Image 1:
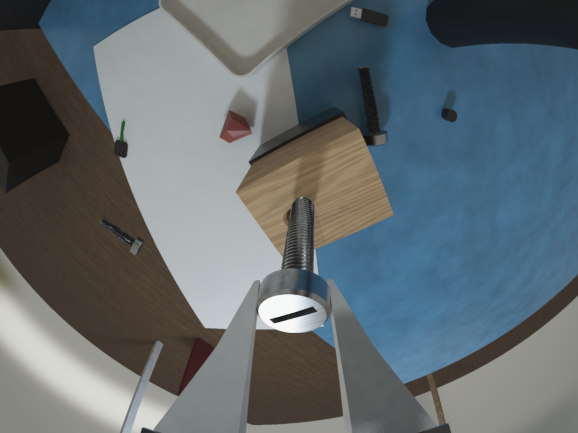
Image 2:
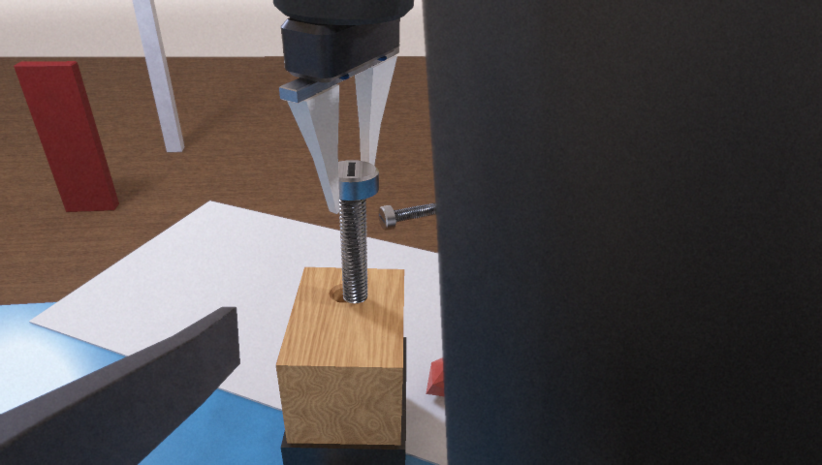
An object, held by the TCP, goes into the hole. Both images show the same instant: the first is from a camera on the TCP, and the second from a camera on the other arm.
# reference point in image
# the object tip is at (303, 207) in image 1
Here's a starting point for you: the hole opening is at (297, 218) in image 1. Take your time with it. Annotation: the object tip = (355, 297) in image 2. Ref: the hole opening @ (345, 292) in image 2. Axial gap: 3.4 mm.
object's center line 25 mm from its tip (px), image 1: (301, 227)
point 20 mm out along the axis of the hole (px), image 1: (296, 233)
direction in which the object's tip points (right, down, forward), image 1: [0.09, -0.53, 0.84]
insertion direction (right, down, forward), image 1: [0.05, -0.50, 0.86]
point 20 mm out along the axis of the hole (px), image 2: (343, 267)
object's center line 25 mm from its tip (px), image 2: (354, 263)
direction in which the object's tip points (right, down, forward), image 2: [-0.02, 0.88, 0.48]
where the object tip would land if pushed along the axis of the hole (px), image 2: (355, 301)
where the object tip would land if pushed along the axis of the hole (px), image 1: (303, 204)
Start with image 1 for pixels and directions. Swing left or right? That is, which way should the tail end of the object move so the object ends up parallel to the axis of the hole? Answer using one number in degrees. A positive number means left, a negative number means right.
-3
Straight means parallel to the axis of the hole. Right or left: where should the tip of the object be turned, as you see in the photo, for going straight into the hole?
left
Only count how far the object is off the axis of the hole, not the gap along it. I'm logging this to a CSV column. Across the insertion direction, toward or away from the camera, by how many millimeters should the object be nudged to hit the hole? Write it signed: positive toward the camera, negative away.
-11
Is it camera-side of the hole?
Yes.
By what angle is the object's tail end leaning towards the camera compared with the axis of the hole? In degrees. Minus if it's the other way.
-2
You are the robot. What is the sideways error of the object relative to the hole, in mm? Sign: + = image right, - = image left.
+4 mm
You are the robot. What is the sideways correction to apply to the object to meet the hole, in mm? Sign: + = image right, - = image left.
-4 mm
